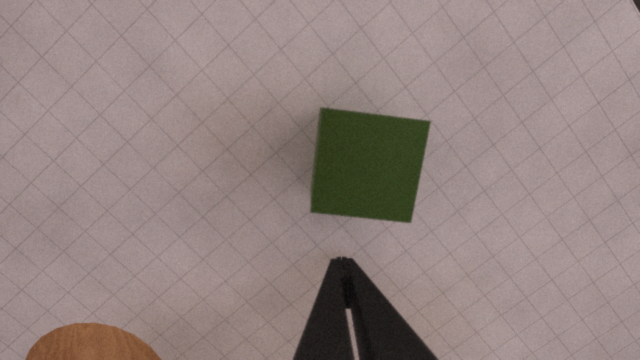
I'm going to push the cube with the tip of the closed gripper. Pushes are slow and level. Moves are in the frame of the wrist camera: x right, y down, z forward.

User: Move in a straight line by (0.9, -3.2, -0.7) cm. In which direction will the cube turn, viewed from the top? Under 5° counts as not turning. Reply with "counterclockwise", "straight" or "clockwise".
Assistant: counterclockwise

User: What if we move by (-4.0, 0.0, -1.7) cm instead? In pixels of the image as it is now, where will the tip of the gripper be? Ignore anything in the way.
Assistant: (227, 286)
